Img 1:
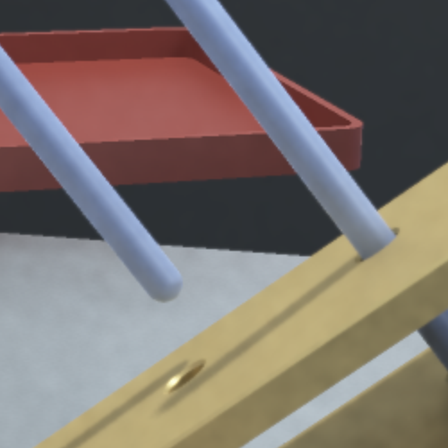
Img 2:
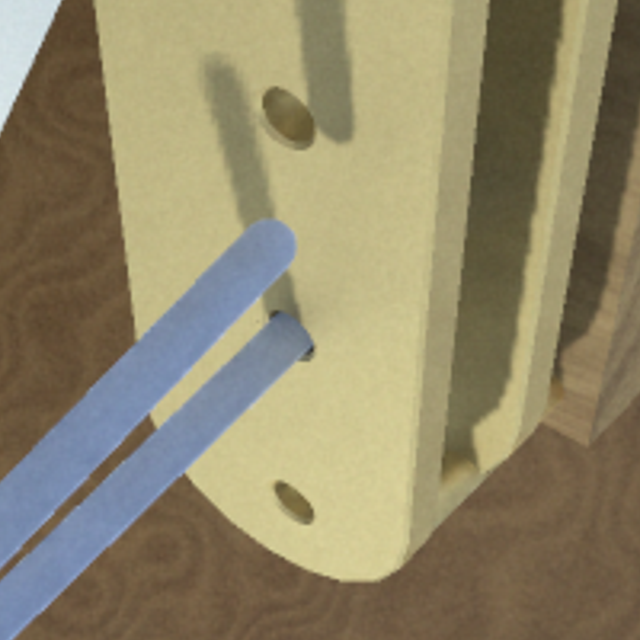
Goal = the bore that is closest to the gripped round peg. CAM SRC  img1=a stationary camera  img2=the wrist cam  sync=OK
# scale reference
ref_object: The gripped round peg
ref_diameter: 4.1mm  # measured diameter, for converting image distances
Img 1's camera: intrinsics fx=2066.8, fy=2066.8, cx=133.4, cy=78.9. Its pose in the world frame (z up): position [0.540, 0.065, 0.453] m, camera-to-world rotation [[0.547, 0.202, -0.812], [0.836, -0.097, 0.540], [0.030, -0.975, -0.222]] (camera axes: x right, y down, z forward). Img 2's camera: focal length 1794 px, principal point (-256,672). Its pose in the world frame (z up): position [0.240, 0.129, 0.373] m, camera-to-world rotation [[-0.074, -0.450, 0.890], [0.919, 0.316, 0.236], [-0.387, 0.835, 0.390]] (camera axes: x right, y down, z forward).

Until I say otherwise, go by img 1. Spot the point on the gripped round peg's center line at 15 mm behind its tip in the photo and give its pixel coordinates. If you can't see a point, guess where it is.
(88,188)
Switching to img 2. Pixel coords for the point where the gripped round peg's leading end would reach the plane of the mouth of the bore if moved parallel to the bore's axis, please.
(341,175)
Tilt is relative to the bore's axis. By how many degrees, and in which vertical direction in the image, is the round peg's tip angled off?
2° up
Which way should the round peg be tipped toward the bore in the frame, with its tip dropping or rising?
dropping
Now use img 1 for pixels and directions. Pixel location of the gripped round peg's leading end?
(175,298)
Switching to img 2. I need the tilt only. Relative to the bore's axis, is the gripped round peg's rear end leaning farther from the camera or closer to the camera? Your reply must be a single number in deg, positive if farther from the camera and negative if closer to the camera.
-3
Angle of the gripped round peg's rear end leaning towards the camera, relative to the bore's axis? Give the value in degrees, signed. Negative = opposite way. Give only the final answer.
3
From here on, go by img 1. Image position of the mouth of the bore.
(184,376)
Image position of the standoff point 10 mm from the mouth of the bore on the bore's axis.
(127,302)
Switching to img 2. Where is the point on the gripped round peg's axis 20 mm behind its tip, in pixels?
(110,411)
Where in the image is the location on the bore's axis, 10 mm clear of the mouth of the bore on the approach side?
(193,204)
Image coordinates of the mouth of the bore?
(284,118)
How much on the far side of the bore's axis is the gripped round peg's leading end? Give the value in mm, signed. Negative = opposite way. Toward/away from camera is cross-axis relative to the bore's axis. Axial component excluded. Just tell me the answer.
0
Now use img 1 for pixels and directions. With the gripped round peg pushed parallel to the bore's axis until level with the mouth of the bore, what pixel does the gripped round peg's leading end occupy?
(211,344)
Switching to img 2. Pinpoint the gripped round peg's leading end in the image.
(284,230)
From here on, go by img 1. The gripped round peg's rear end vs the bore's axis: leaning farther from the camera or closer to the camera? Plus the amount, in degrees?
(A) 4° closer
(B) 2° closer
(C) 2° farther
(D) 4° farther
D
